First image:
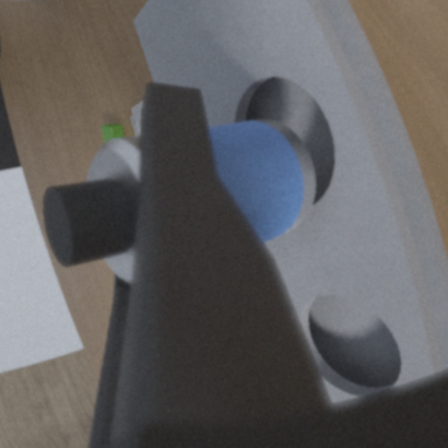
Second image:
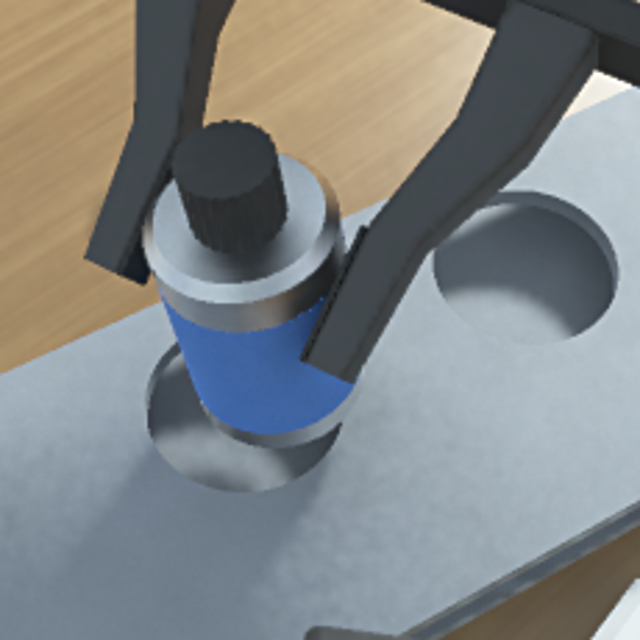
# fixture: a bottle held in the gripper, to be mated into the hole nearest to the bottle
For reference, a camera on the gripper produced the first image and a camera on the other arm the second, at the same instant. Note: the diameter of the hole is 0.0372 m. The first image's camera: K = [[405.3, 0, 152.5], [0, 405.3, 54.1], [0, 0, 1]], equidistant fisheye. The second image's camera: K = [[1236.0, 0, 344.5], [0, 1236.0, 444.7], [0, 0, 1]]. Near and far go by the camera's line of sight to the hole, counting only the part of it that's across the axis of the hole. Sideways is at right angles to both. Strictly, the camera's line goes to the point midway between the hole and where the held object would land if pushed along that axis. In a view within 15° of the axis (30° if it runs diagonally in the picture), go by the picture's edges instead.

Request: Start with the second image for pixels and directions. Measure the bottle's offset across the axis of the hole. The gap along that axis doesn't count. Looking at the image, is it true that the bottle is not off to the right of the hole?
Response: No
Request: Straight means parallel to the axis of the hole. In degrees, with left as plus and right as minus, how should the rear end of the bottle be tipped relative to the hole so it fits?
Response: -7°
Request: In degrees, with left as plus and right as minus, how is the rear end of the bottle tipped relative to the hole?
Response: +7°
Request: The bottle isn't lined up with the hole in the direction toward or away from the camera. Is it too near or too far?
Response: Too far
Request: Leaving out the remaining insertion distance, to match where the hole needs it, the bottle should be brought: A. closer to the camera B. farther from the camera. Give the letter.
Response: A
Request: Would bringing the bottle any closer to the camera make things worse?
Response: No
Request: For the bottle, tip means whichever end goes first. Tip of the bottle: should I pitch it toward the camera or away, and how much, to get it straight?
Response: Away, 4°
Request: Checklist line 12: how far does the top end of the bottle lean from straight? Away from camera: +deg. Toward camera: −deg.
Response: 4°
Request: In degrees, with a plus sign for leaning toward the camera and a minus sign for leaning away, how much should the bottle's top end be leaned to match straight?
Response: +4°
